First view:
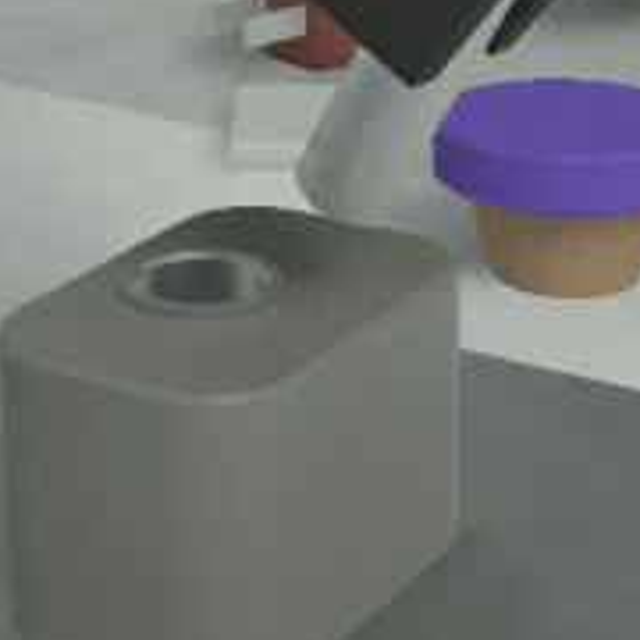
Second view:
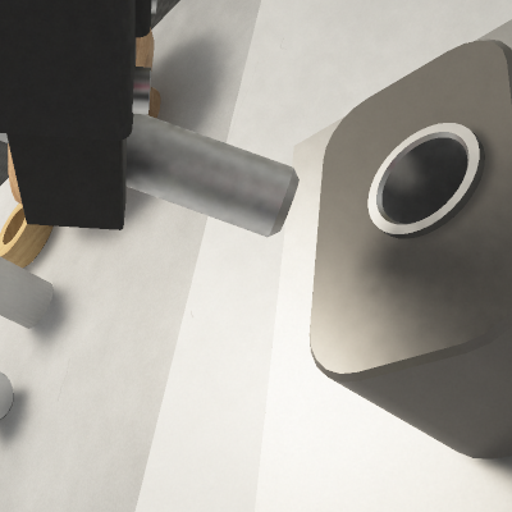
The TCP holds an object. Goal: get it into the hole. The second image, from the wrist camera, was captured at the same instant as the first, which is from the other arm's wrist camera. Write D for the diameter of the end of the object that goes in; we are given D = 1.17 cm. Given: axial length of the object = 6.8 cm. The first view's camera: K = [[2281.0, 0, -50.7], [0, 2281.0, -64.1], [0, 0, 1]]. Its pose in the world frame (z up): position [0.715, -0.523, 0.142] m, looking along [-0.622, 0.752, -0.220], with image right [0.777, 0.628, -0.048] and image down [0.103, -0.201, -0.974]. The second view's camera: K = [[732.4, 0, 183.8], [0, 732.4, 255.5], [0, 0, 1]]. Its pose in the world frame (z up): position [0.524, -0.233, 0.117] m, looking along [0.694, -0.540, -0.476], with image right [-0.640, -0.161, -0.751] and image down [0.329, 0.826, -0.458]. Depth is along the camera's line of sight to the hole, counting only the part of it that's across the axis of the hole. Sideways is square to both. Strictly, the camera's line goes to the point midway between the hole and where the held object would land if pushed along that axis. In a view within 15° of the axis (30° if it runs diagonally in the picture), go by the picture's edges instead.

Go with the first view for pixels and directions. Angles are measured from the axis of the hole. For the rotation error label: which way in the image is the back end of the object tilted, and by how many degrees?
Right, 21°

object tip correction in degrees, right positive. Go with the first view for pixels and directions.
21

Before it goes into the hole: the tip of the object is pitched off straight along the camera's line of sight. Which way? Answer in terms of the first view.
Away from the lens

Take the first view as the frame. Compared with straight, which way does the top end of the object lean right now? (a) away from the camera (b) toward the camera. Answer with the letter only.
b

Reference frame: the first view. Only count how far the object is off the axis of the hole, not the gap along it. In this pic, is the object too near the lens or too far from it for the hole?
Too near

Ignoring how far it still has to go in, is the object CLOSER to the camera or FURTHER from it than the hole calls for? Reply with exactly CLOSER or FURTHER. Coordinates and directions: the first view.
CLOSER
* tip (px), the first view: (337, 194)
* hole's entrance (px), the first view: (199, 277)
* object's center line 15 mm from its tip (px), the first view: (388, 104)
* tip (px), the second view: (289, 205)
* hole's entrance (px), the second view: (420, 177)
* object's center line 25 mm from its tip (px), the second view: (140, 152)
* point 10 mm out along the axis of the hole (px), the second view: (379, 143)
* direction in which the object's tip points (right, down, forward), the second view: [0.94, 0.34, -0.05]
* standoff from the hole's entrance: 0.0117 m
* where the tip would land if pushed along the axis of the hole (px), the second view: (337, 240)
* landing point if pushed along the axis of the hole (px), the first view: (338, 290)

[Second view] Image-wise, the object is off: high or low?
Low

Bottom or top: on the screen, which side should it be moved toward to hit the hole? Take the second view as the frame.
top
